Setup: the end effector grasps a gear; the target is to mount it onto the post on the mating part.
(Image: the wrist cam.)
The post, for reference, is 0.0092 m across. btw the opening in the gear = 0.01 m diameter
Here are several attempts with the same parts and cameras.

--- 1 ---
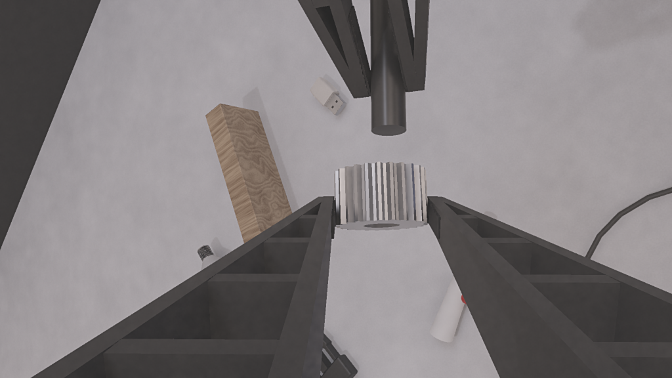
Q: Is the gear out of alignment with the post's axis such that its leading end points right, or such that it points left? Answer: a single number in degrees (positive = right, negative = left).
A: -1

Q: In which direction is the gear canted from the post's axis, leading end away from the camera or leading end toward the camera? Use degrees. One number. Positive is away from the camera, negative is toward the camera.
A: -2
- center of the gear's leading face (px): (379, 172)
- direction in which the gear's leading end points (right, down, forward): [-0.02, -0.98, 0.19]
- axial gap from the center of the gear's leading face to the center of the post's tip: 8.1 mm

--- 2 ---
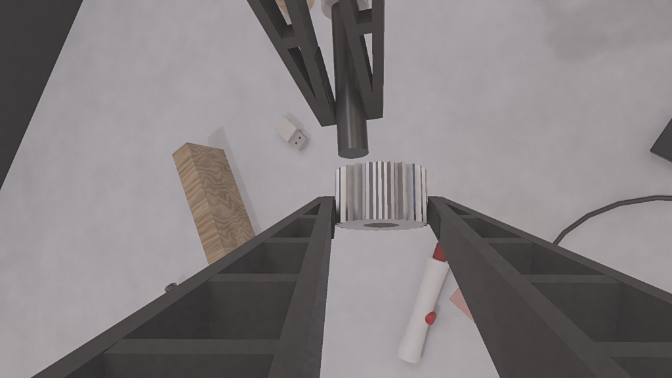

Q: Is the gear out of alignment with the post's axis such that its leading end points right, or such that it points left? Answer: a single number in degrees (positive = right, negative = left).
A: 3

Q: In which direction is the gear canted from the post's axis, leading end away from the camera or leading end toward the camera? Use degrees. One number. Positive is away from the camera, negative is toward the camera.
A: -5
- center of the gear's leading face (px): (380, 172)
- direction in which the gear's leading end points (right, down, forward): [0.00, -0.98, 0.20]
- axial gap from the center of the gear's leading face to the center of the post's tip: 8.4 mm

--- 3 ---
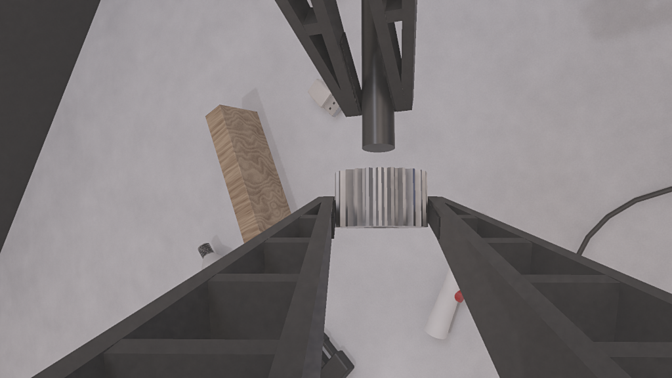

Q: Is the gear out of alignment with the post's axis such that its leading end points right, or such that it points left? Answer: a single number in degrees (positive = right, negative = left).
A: 0

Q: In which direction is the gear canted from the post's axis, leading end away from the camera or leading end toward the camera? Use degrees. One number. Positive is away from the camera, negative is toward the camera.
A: -5
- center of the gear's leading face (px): (380, 173)
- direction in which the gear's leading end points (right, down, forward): [0.00, -0.99, 0.10]
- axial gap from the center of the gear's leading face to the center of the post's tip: 6.6 mm

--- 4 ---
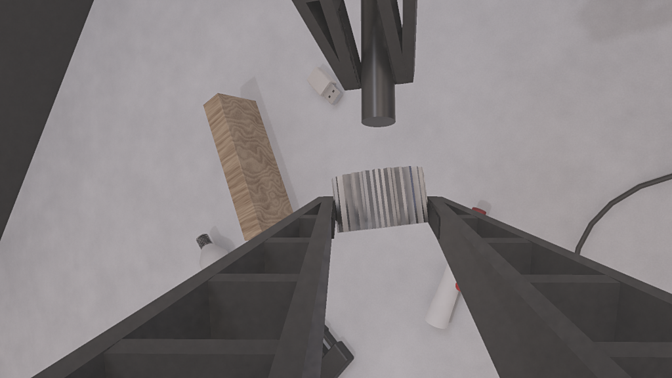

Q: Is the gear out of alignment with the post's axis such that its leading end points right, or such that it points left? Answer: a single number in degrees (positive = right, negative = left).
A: -6

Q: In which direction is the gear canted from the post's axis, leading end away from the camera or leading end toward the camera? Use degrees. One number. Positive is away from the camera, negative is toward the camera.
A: -6
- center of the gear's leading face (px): (376, 174)
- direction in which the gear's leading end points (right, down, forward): [-0.12, -0.99, 0.09]
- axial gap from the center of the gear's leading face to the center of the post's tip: 12.4 mm

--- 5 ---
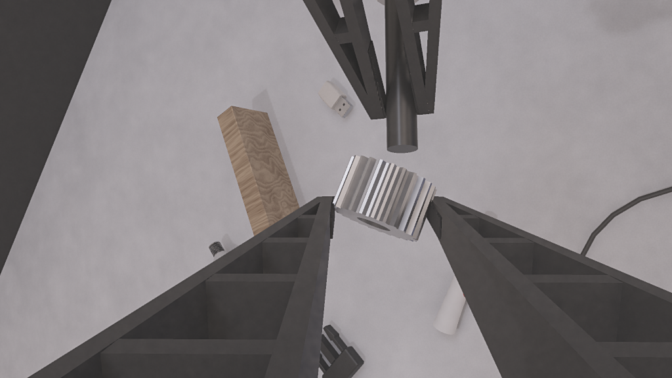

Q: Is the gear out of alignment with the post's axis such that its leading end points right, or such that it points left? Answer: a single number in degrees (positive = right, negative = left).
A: 22
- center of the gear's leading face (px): (392, 174)
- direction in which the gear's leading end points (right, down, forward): [0.37, -0.92, 0.15]
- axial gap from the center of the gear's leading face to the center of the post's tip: 9.1 mm

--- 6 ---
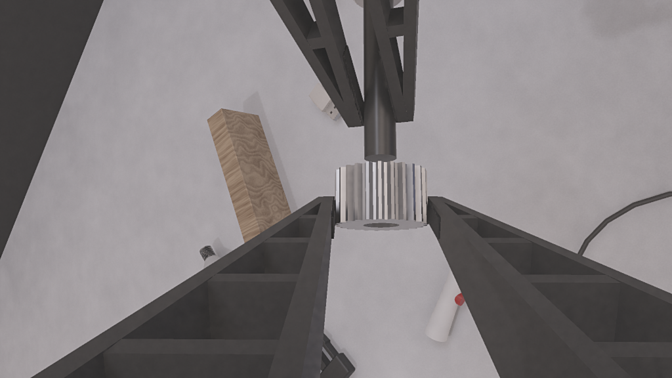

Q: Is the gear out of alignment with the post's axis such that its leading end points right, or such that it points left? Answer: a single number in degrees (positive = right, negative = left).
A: 0

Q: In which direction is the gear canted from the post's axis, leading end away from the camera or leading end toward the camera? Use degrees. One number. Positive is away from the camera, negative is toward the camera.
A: 0
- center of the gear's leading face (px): (380, 172)
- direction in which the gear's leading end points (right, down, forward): [0.00, -0.98, 0.20]
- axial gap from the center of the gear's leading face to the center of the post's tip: 4.0 mm
